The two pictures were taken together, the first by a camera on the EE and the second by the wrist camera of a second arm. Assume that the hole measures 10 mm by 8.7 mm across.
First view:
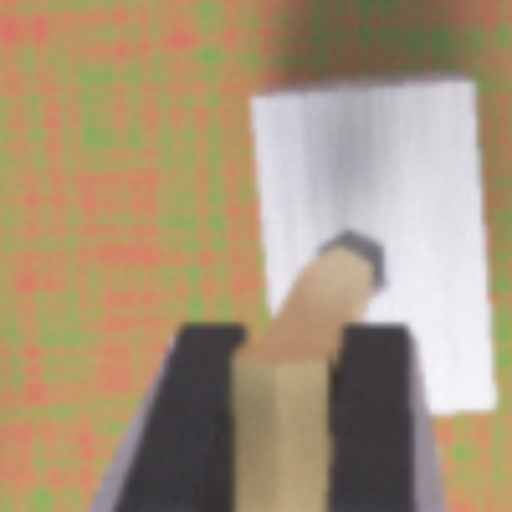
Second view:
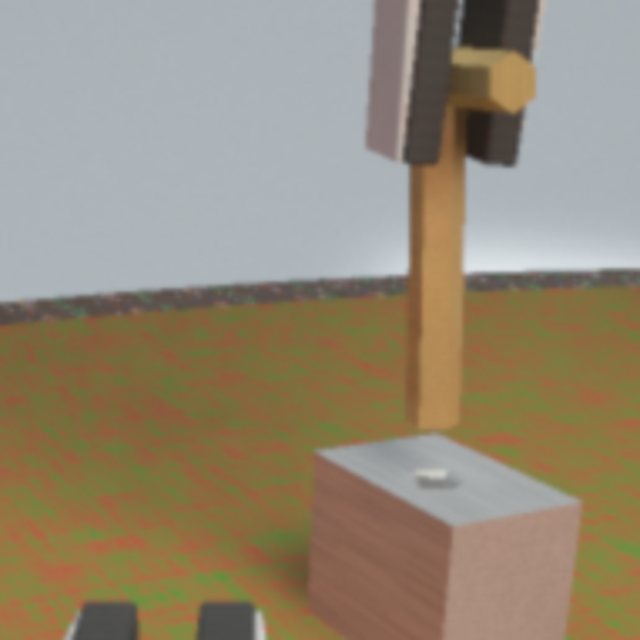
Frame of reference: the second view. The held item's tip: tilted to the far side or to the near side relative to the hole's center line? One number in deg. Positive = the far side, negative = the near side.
1.6
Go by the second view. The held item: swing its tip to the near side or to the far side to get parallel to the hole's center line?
near side
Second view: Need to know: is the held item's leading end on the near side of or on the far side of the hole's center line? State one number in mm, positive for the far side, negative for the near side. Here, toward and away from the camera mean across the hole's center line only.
-0.9
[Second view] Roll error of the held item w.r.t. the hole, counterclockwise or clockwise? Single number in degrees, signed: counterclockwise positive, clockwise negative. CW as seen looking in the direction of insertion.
-4.4
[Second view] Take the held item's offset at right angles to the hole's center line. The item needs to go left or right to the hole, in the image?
Right
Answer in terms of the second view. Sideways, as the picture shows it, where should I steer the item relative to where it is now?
Further right
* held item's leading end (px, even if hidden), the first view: [338, 281]
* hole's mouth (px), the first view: [351, 266]
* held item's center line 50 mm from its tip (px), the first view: [297, 374]
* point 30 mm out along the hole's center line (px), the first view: [344, 309]
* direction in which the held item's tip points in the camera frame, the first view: [0.06, -0.19, 0.98]
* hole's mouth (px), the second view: [433, 479]
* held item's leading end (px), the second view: [431, 425]
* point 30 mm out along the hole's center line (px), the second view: [444, 317]
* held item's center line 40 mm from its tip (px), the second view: [437, 202]
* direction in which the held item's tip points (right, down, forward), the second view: [0.03, 0.90, 0.42]
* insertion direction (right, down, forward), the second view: [-0.01, 0.91, 0.41]
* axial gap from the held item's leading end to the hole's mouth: 10.5 mm
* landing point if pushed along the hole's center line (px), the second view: [427, 480]
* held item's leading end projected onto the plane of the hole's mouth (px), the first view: [340, 267]
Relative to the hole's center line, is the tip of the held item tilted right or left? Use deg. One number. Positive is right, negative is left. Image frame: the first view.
2.5
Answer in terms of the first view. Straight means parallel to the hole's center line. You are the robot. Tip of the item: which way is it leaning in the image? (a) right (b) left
a
